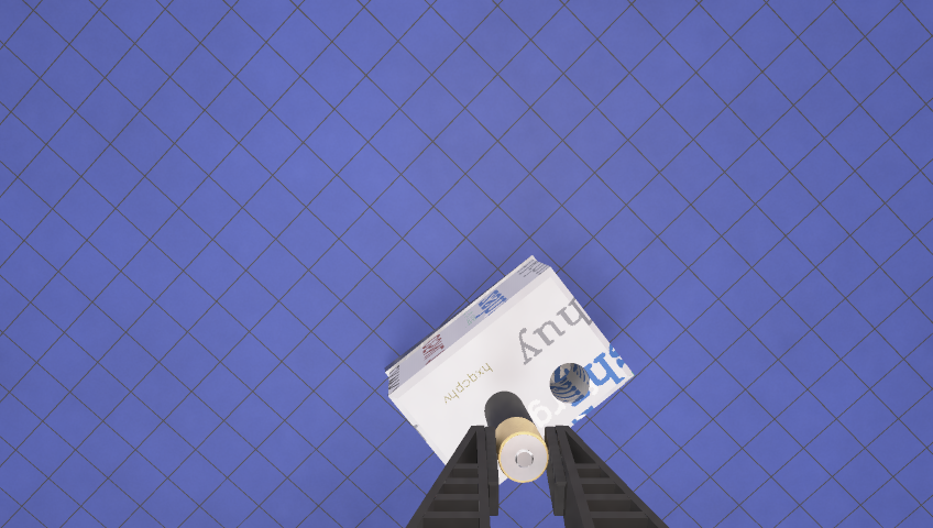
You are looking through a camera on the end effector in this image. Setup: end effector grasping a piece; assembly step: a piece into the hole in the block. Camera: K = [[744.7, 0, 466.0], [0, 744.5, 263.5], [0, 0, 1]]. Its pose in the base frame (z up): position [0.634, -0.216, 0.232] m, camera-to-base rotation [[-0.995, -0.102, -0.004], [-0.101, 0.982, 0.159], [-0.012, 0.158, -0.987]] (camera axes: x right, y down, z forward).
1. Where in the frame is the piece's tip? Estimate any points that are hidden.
[504, 410]
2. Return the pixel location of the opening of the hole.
[569, 383]
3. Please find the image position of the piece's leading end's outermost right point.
[523, 410]
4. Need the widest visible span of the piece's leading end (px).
38 px
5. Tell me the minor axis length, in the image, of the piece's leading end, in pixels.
38 px
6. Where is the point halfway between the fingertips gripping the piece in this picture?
[519, 440]
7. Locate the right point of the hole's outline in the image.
[589, 382]
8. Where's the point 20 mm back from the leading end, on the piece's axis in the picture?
[511, 429]
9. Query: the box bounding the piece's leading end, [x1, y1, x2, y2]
[485, 391, 523, 429]
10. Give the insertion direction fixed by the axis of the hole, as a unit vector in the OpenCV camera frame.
[-0.09, -0.08, 0.99]
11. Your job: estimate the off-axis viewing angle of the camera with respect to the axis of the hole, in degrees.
19°
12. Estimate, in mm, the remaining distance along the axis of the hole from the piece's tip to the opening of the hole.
11 mm
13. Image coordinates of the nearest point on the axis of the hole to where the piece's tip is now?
[579, 392]
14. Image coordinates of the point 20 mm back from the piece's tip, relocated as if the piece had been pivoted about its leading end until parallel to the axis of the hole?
[516, 433]
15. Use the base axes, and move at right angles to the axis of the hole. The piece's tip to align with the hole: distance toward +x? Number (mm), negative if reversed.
-19
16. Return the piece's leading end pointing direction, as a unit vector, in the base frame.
[0.04, 0.14, -0.99]
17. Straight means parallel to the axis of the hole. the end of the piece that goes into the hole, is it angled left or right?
right
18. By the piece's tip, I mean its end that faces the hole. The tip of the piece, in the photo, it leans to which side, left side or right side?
right
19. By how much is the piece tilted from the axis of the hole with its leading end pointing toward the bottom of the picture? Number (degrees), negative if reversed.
3
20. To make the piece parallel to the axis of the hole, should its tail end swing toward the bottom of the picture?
yes
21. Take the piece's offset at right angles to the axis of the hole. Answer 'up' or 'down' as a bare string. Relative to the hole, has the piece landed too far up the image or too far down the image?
down
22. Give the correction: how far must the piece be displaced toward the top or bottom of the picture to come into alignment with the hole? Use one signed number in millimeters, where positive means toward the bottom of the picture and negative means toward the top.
-4 mm
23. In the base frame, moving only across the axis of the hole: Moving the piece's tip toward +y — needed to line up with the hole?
no
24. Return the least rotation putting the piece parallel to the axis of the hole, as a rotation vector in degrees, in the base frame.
[-3, -3, -1]
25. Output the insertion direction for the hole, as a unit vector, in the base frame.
[0.09, 0.09, -0.99]
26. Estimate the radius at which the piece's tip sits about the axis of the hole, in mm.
20 mm
